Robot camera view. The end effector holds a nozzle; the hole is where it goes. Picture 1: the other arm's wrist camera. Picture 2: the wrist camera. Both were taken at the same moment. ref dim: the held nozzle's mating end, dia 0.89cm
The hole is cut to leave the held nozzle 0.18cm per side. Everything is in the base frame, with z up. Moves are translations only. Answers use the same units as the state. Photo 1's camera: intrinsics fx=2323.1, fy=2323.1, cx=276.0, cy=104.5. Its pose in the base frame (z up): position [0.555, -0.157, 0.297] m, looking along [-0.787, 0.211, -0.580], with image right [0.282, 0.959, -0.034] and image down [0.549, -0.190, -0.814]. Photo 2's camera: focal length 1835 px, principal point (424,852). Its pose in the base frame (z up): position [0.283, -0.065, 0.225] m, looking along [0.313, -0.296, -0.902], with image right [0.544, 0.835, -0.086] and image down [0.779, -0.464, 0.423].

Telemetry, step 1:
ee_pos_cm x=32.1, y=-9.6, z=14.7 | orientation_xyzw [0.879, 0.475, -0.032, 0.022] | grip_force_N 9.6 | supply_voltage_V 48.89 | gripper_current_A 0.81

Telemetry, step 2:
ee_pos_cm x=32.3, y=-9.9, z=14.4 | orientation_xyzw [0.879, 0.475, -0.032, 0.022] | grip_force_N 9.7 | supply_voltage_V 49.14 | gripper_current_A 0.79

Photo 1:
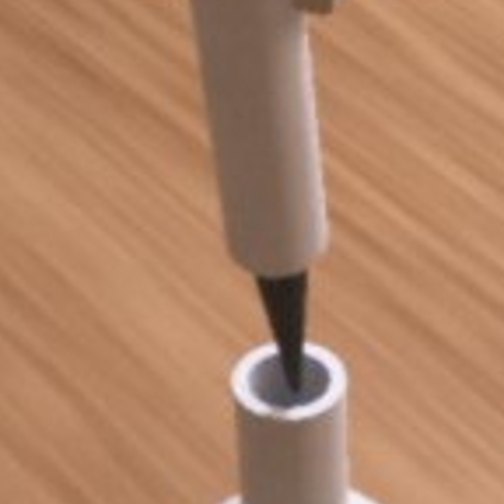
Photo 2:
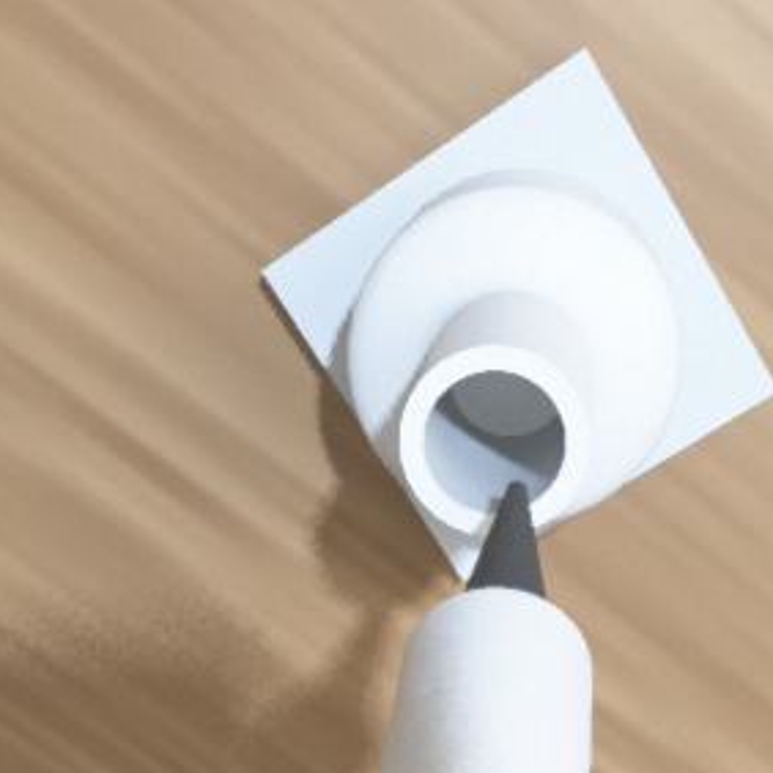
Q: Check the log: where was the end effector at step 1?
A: x=32.1, y=-9.6, z=14.7
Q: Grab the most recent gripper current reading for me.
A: 0.79 A
